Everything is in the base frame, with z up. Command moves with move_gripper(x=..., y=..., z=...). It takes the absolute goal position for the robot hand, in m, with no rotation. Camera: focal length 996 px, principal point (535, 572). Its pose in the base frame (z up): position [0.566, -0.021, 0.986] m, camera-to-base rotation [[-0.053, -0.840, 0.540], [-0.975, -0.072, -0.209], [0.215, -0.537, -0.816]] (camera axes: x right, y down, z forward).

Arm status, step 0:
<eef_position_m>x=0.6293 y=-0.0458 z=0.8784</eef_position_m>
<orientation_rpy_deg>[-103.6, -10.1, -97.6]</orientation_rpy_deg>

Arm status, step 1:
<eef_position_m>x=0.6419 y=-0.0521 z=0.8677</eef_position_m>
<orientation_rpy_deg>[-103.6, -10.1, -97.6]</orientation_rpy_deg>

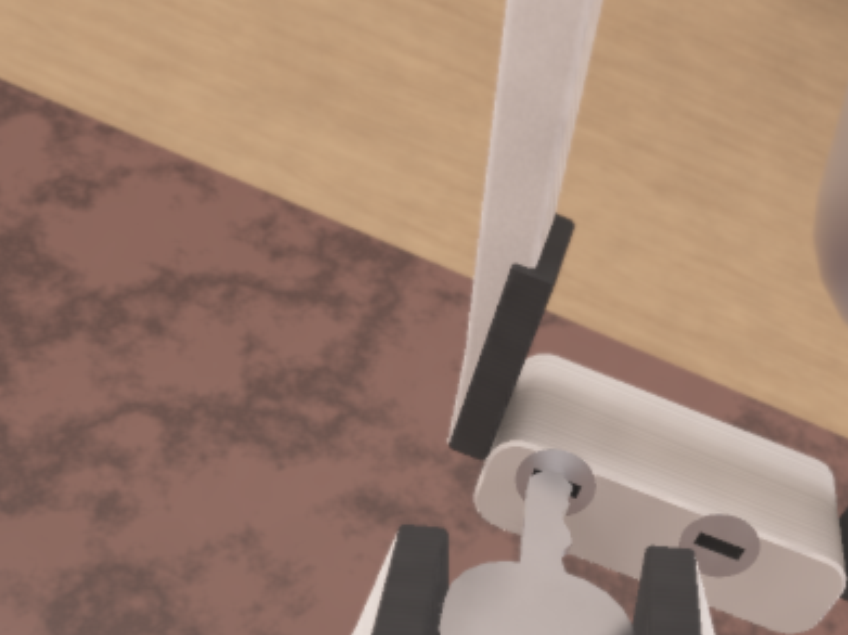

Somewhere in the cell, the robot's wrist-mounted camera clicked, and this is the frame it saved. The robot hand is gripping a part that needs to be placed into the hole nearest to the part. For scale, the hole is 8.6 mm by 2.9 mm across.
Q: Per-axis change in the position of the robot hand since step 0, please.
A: x=0.0126 y=-0.0063 z=-0.0107
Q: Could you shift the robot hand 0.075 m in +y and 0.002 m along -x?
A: move_gripper(x=0.6399, y=0.0229, z=0.8677)
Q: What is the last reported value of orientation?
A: [-103.6, -10.1, -97.6]
